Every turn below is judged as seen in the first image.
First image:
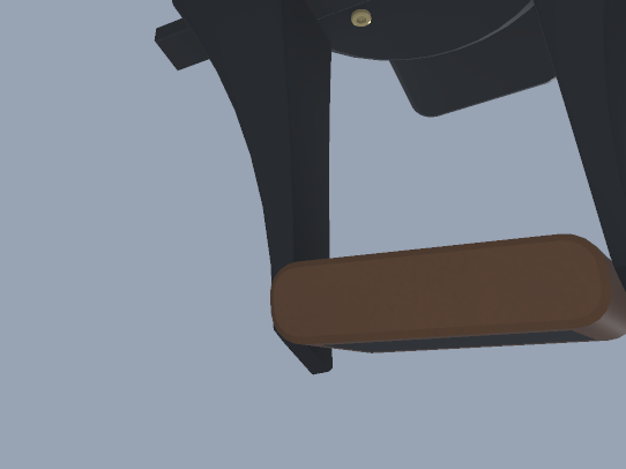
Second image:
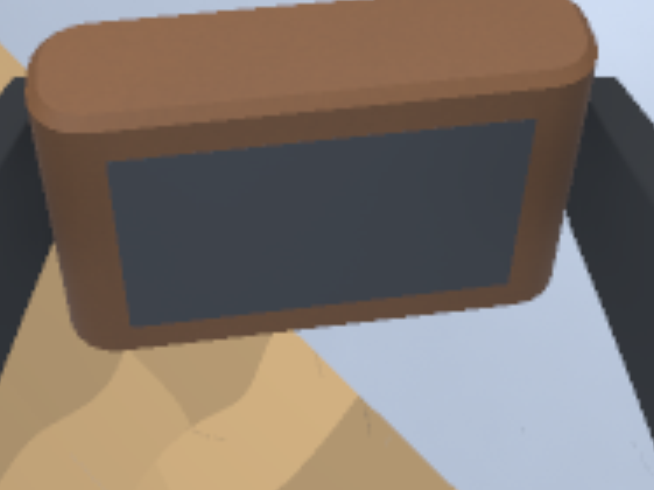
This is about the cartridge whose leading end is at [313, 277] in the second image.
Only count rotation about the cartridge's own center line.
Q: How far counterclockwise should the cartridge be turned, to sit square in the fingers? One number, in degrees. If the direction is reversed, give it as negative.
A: 8
